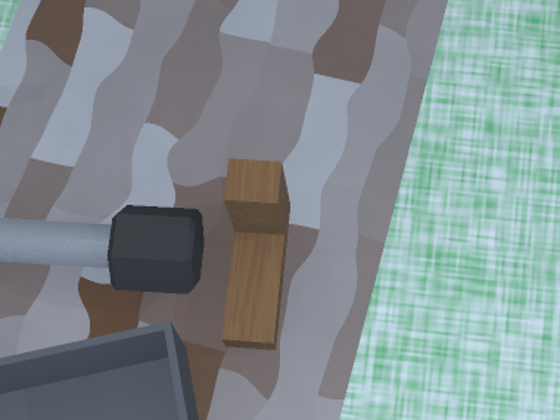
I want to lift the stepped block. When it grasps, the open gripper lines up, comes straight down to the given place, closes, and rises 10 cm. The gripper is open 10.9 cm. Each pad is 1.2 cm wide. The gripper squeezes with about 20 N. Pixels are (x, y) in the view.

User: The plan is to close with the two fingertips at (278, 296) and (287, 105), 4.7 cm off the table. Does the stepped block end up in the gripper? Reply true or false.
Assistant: true
